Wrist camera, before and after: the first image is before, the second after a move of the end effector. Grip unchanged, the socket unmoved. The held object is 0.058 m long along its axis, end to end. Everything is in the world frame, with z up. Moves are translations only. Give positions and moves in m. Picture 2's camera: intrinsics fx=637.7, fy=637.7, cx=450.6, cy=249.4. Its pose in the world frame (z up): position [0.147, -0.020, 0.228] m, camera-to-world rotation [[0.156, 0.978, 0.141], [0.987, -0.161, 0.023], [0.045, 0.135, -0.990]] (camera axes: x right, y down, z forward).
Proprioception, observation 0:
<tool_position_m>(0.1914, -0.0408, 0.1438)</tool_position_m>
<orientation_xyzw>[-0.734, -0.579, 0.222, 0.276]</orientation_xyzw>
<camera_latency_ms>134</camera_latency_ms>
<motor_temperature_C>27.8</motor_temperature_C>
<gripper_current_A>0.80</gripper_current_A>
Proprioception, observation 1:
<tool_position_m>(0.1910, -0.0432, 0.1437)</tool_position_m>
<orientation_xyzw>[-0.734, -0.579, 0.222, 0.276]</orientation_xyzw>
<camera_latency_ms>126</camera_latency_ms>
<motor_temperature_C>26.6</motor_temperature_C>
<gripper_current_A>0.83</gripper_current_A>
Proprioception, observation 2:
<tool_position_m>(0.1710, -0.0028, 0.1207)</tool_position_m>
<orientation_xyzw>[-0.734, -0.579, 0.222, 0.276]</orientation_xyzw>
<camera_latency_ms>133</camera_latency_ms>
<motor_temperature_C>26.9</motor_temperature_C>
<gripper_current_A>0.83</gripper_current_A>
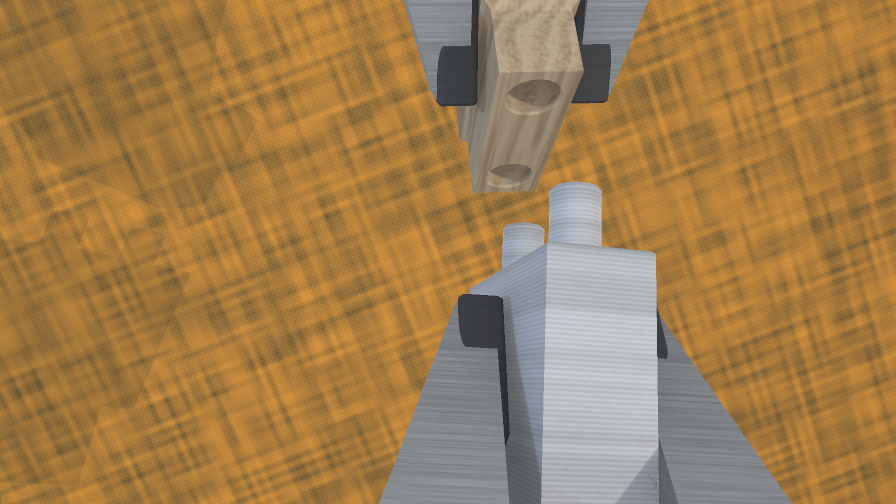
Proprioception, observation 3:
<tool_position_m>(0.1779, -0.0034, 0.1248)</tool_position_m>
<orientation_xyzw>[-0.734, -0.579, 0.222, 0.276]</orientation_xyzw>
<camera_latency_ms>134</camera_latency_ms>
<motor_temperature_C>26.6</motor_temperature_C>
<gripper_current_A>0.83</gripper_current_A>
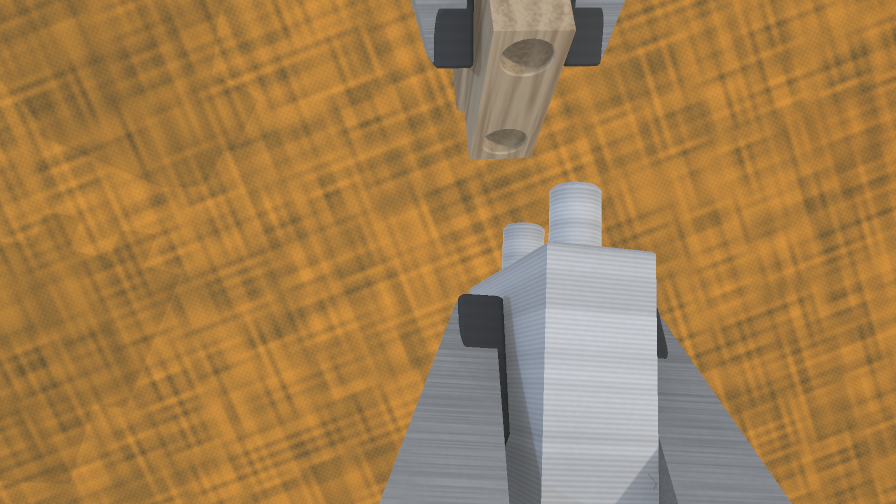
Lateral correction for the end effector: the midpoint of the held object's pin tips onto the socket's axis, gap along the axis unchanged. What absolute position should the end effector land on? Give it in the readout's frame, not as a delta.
(0.1775, -0.0065, 0.1249)
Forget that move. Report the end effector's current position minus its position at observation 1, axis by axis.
(-0.0131, 0.0398, -0.0189)
